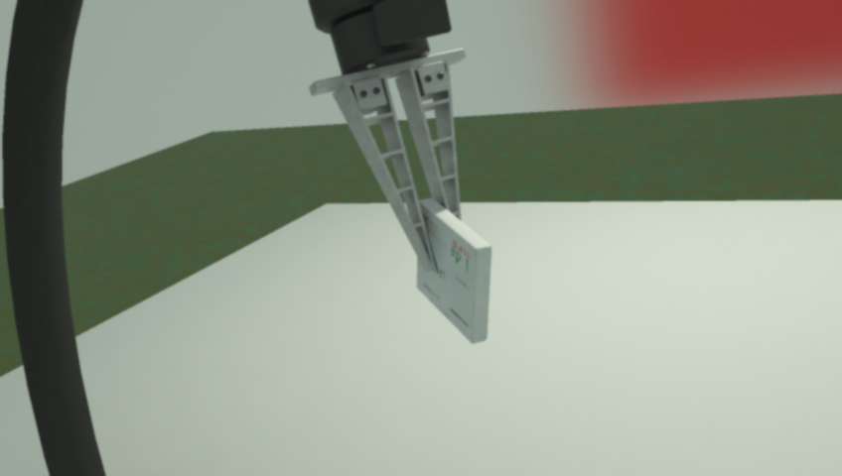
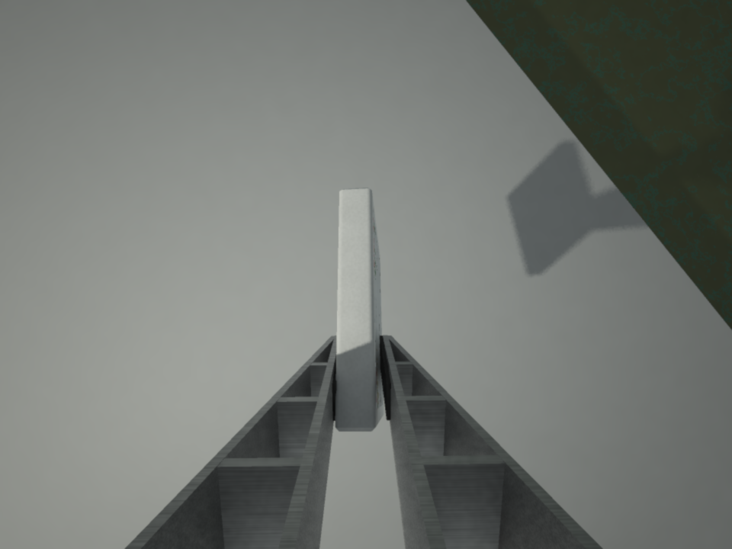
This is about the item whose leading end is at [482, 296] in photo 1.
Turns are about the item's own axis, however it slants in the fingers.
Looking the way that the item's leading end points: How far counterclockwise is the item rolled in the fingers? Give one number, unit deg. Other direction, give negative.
6
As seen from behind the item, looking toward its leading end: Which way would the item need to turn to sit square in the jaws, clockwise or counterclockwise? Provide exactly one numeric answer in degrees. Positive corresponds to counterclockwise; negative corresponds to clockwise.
-6
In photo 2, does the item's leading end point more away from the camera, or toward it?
away
